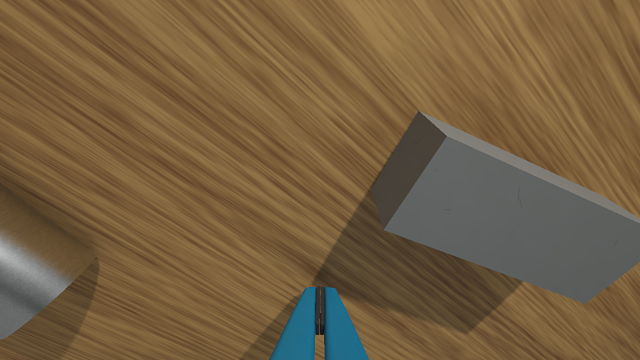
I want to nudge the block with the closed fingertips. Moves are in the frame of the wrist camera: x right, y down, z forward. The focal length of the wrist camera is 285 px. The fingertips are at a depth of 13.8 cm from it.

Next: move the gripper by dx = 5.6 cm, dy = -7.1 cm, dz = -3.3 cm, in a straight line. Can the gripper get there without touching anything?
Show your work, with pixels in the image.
Path of the gripper's tip: [320, 291] to [471, 135]
Height above the table: 0.6 cm to 0.1 cm
After 4.9 cm, a finger hits the block at [442, 251].
Answer: No
